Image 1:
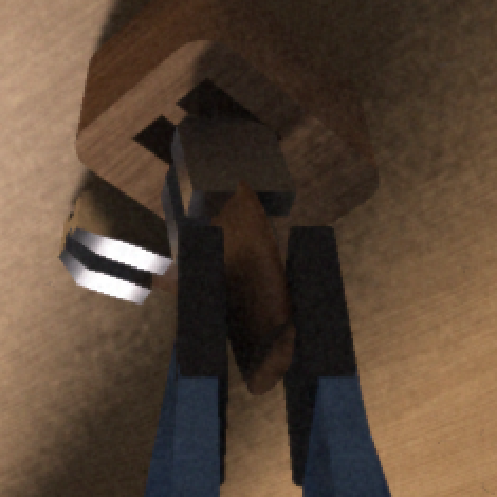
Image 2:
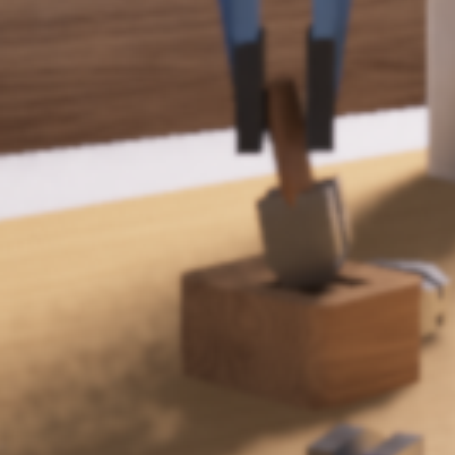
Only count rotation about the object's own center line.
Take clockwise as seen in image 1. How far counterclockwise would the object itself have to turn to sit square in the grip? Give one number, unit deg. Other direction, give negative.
11
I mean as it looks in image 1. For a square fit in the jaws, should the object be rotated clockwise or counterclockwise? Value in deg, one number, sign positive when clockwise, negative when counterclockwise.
-11
